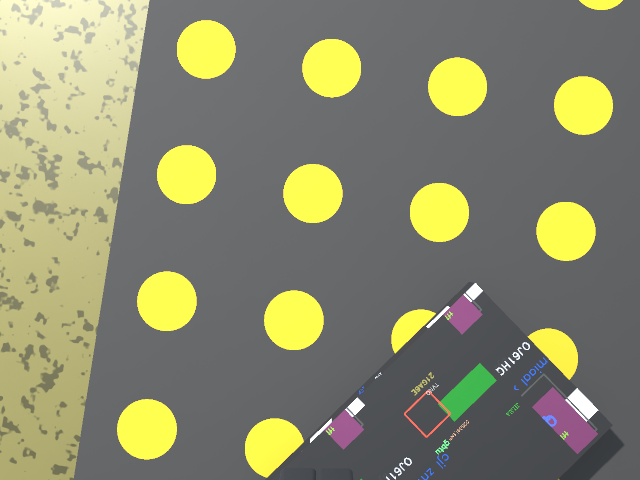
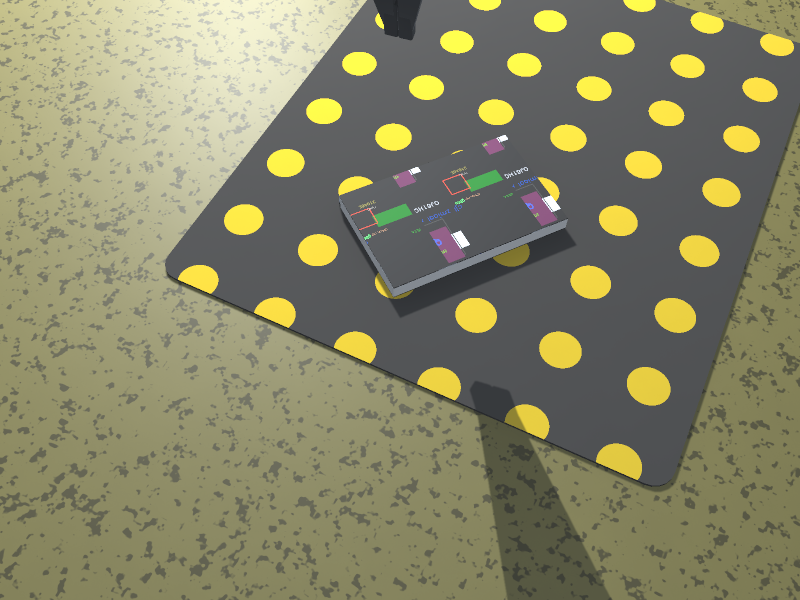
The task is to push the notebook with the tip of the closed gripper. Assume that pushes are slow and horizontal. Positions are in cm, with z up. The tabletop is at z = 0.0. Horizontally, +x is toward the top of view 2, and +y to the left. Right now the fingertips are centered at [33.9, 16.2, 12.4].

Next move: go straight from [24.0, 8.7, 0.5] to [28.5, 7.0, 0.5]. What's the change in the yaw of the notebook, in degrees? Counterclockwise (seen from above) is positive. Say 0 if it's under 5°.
15
